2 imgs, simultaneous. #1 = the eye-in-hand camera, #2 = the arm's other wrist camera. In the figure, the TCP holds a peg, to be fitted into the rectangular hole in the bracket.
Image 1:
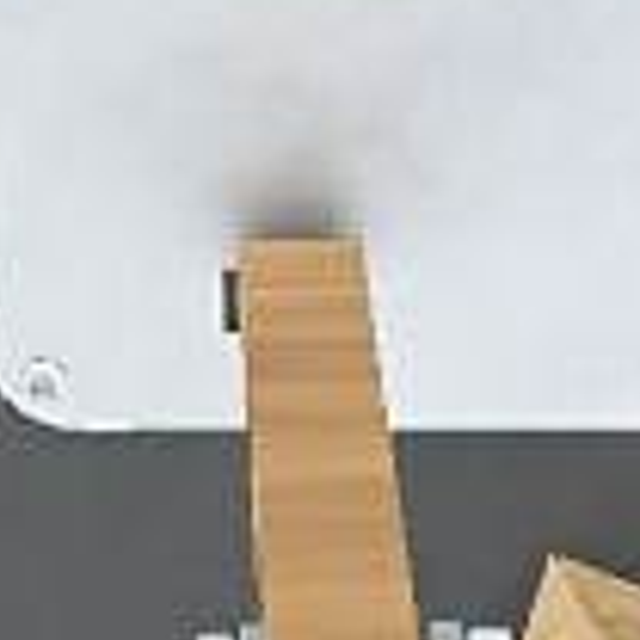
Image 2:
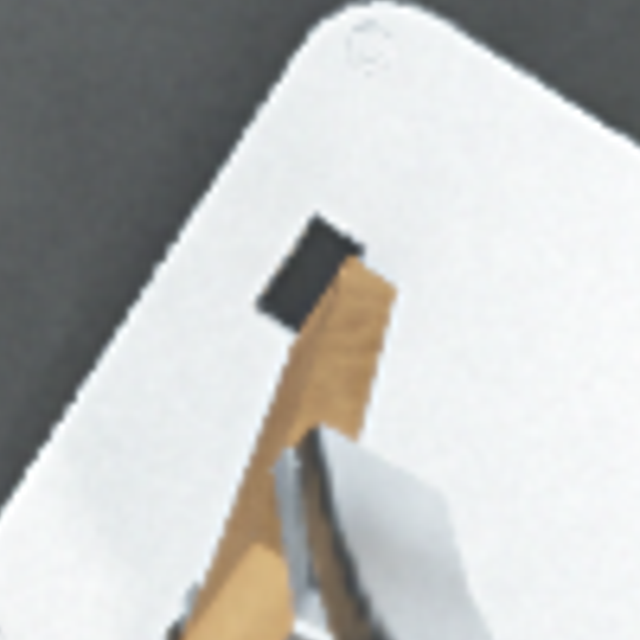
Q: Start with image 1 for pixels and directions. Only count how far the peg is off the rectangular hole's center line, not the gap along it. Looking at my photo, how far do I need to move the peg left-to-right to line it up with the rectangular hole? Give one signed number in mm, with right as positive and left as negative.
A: -0.9 mm
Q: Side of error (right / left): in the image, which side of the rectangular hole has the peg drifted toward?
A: Right
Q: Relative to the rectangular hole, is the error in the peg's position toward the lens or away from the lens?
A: Toward the lens
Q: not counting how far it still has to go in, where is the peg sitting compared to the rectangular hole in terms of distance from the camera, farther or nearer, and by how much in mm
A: nearer, 4.6 mm
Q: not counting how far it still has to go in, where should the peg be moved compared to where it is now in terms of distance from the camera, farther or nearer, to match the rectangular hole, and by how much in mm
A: farther, 4.6 mm
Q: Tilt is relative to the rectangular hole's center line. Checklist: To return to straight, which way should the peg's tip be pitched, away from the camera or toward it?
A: The tip should be pitched 3° away from the camera.
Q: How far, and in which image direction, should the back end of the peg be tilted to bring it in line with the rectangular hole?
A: 2° to the left
